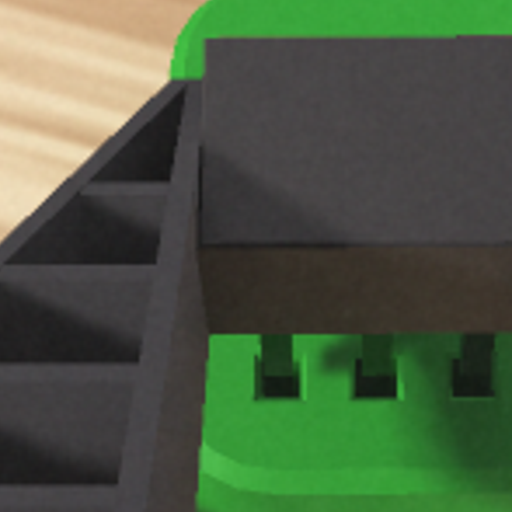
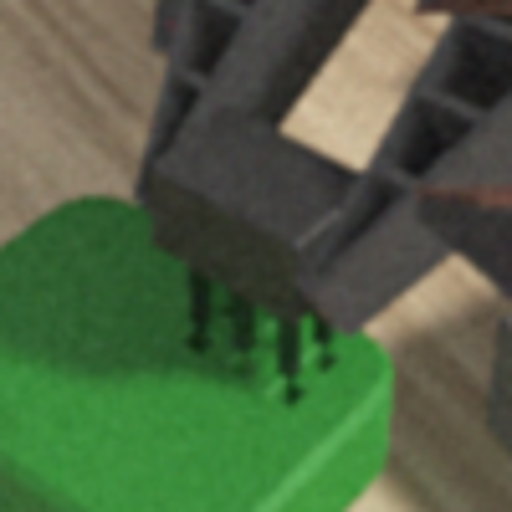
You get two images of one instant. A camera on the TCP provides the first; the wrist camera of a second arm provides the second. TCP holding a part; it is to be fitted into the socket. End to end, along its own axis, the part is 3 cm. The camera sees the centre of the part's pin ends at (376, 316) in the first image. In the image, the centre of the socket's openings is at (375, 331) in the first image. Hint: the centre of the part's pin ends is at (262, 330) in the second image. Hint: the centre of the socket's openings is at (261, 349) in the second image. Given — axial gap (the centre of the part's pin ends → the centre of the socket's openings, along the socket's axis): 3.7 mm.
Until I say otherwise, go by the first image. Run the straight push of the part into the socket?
Yes. It's lined up and straight, so push it straight in.

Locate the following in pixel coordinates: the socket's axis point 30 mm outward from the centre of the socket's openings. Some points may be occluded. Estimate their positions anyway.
(378, 158)

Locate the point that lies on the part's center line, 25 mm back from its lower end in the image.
(378, 170)

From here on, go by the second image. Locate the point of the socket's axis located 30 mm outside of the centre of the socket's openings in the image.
(260, 193)

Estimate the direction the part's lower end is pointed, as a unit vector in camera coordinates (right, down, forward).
[0.01, 0.77, 0.64]

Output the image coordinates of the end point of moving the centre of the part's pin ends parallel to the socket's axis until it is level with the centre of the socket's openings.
(262, 348)

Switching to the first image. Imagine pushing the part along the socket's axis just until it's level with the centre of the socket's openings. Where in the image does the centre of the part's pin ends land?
(375, 334)
